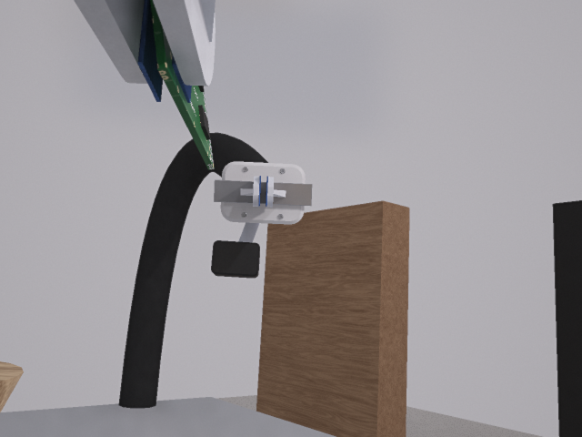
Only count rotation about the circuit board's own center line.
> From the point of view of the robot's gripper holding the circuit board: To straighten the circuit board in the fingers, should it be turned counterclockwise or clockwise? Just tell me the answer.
Clockwise
